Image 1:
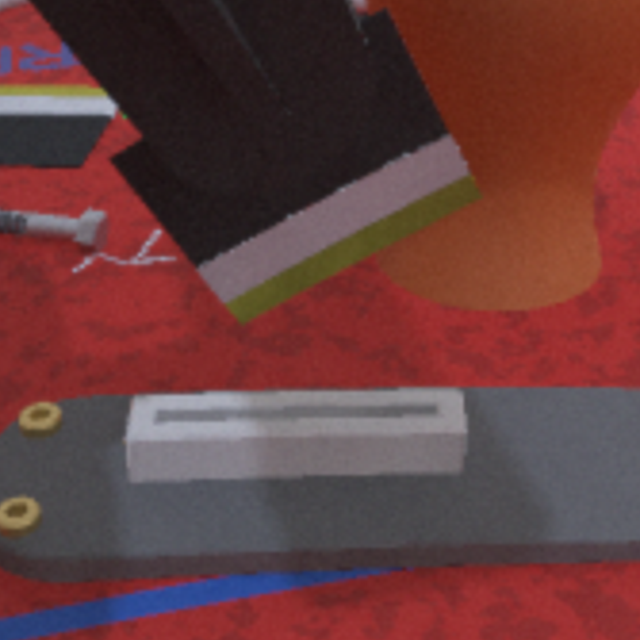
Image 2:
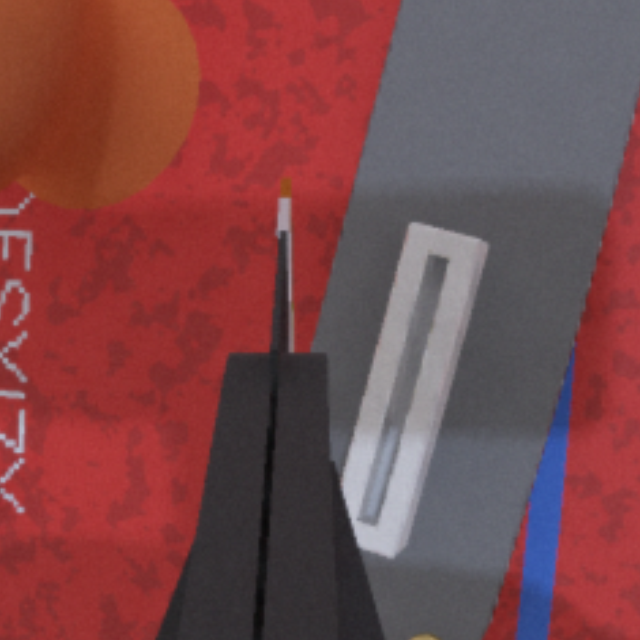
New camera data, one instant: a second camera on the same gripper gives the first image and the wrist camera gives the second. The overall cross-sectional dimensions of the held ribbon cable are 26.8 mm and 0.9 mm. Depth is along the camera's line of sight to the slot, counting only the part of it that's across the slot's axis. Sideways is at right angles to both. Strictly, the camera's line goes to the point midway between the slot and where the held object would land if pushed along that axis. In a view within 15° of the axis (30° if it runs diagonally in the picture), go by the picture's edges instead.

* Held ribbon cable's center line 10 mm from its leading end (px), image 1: (319, 198)

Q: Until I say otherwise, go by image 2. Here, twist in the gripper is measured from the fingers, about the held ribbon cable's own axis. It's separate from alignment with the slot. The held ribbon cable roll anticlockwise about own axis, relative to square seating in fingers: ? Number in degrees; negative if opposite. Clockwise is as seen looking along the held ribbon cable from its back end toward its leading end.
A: 0

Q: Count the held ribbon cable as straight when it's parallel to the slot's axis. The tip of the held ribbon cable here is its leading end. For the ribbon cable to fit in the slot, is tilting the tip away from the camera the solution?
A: No
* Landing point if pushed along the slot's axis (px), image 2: (325, 311)
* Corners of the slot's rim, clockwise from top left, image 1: (155, 408), (437, 402), (438, 414), (153, 421)
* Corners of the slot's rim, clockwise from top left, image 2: (427, 253), (449, 258), (376, 527), (355, 521)
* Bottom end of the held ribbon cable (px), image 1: (359, 257)

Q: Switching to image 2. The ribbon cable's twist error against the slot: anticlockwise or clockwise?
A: The twist error is anticlockwise.

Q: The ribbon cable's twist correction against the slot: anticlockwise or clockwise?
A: The twist correction is clockwise.
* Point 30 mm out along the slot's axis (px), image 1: (308, 118)
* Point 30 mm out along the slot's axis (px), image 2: (306, 423)
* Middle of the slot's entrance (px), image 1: (296, 410)
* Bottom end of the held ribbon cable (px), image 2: (288, 312)

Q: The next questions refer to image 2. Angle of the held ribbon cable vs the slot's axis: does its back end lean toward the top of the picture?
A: No

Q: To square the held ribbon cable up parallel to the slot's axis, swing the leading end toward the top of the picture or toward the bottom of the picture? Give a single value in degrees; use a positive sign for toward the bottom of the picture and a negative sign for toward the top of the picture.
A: +33

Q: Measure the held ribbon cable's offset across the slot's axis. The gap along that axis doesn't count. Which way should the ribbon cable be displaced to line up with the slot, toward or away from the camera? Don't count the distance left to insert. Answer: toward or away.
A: toward

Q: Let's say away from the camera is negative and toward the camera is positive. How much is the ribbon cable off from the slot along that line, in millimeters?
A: -6.6 mm
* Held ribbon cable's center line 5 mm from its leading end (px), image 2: (287, 341)
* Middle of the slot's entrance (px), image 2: (401, 392)
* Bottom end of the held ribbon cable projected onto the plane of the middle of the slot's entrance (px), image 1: (353, 356)
